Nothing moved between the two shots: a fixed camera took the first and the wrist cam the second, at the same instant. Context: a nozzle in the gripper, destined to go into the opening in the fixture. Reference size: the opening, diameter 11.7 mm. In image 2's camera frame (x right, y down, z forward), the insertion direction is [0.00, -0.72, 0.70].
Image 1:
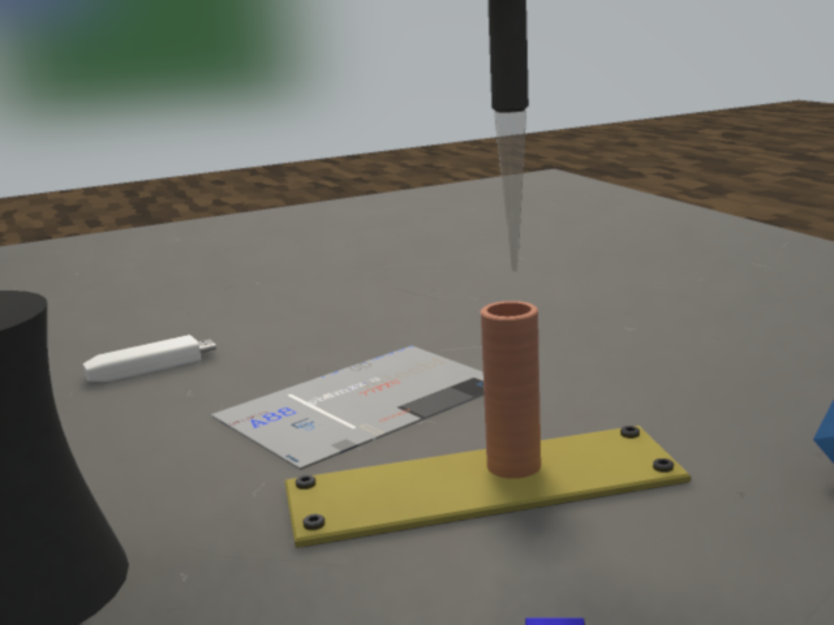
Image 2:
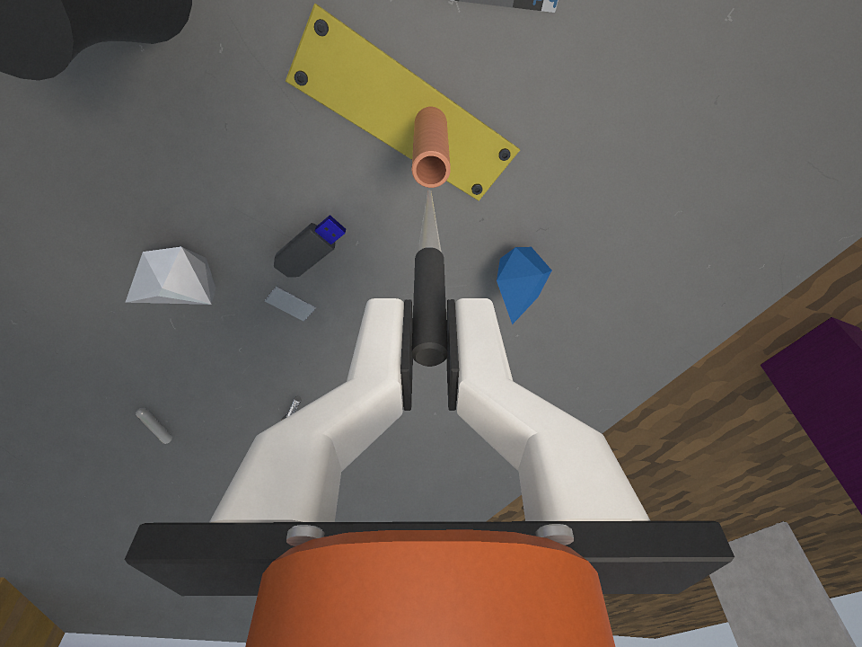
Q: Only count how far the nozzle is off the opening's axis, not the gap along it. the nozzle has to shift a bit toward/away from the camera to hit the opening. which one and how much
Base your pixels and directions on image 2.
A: toward, 2.9 mm

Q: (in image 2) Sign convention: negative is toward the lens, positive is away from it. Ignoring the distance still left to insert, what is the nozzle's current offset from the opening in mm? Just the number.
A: 2.9

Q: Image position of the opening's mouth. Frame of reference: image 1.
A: [509, 309]

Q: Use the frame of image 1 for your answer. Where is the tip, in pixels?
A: [514, 270]

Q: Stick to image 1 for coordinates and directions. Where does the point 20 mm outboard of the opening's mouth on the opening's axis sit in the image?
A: [506, 235]

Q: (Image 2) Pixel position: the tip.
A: [429, 191]

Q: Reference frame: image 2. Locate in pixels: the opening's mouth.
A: [431, 170]

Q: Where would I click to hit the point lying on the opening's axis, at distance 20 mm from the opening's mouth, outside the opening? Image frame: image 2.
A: [431, 196]

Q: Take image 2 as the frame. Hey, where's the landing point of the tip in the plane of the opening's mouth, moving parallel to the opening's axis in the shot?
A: [429, 177]

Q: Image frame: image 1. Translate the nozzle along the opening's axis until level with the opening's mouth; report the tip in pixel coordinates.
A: [515, 312]

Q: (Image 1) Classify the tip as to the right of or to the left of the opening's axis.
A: right
